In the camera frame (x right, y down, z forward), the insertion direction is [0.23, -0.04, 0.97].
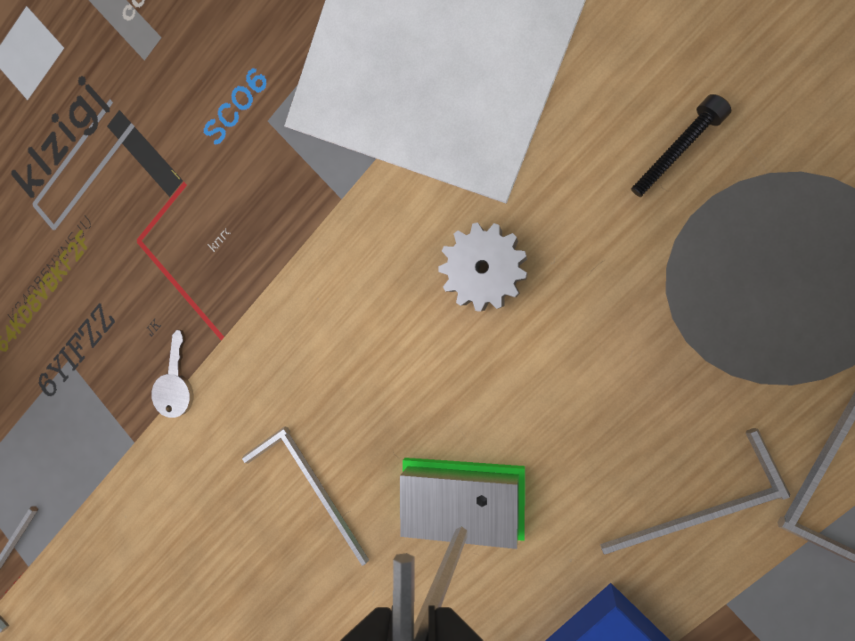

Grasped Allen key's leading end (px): (461, 532)
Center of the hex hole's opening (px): (481, 501)
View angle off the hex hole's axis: 23.3°
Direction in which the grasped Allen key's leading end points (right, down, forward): [0.24, -0.01, 0.97]
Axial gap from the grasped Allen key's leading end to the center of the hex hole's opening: 30.8 mm
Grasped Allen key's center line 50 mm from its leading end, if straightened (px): (432, 616)
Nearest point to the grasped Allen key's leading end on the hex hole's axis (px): (471, 533)
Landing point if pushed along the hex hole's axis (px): (472, 500)
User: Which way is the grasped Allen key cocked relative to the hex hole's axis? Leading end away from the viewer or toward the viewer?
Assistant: Away
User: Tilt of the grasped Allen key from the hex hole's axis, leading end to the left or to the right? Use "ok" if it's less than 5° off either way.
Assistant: ok
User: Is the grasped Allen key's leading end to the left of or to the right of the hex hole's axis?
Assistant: Left
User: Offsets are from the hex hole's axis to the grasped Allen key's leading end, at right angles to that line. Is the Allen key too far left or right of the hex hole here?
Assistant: left
